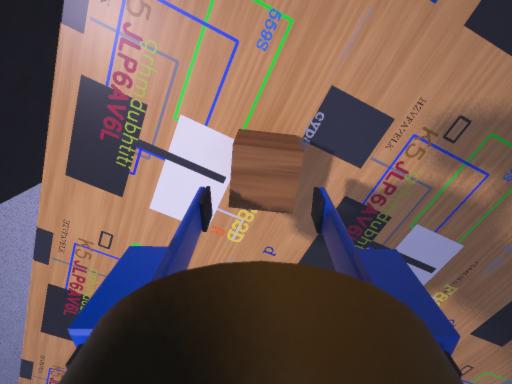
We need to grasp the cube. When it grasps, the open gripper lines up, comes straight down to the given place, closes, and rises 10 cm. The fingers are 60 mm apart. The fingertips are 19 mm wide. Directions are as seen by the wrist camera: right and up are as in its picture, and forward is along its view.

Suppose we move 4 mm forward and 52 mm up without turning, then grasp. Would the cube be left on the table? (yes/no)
yes

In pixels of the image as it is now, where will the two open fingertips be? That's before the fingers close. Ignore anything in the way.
(213, 115) and (311, 115)
